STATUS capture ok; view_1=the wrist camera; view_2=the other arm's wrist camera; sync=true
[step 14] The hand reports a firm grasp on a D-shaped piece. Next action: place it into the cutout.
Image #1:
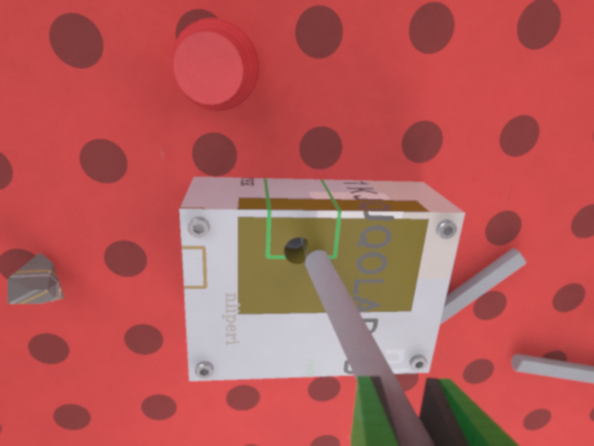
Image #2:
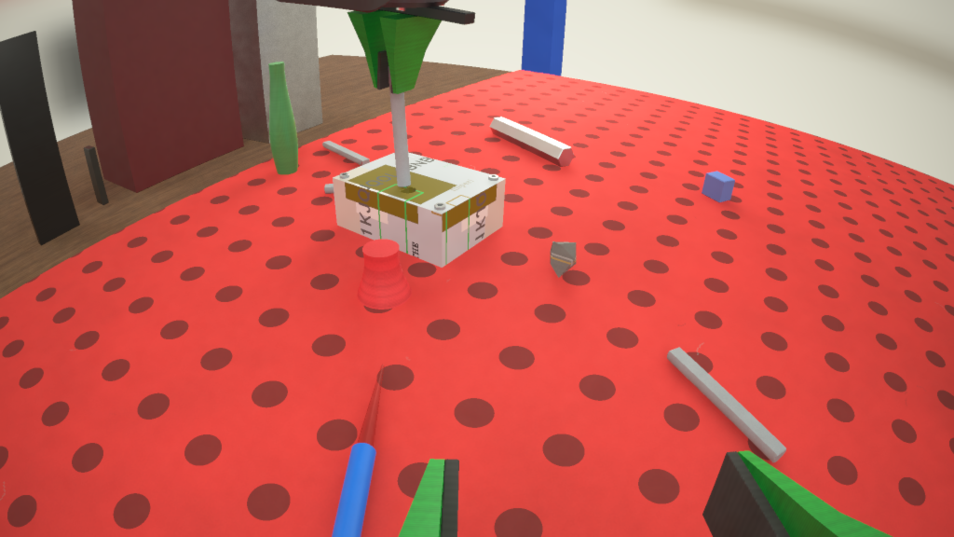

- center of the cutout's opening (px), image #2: (408, 190)
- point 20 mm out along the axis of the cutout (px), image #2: (407, 158)
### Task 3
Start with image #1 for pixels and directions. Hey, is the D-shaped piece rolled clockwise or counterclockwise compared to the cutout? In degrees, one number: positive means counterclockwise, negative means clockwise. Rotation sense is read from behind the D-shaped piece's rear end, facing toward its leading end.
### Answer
1
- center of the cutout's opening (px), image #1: (298, 251)
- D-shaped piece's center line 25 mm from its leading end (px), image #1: (340, 307)
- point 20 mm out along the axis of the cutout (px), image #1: (306, 283)
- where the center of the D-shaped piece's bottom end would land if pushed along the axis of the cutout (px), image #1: (317, 260)
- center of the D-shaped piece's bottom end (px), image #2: (404, 185)
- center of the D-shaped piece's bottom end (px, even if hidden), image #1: (317, 260)
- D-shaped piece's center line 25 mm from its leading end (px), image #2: (400, 145)
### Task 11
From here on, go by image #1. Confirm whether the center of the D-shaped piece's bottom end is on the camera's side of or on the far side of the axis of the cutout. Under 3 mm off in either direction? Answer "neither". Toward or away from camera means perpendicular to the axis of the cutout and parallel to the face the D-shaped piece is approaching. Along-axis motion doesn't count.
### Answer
far side
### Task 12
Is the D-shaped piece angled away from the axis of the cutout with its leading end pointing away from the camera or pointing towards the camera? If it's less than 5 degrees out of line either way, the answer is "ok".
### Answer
ok
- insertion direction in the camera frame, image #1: [-0.11, -0.38, 0.92]
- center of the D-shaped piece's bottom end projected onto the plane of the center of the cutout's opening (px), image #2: (404, 185)
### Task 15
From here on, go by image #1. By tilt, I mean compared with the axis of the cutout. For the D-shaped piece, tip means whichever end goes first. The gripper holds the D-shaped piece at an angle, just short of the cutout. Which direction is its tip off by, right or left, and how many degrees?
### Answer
Left, 5 degrees
